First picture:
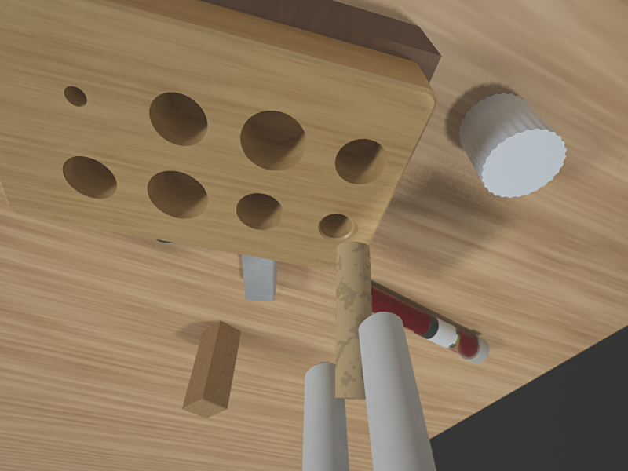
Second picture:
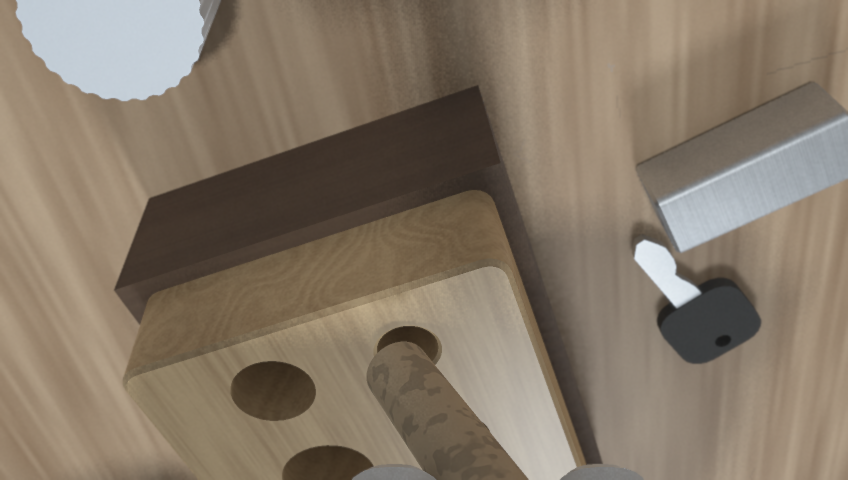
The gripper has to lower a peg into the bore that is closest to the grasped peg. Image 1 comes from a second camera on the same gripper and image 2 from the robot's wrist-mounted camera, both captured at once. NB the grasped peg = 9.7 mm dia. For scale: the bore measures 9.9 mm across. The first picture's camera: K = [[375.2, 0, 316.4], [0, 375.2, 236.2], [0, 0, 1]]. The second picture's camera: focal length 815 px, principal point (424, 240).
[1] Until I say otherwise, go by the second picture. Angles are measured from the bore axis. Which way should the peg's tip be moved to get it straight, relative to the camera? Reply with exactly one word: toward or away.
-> toward

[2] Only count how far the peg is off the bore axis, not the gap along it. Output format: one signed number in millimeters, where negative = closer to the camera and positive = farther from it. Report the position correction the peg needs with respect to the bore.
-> 4.3

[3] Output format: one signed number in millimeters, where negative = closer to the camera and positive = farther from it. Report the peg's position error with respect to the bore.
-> -4.3

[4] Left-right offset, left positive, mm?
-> 1.8 mm

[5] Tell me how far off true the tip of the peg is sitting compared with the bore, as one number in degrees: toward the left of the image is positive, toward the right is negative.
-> 20°
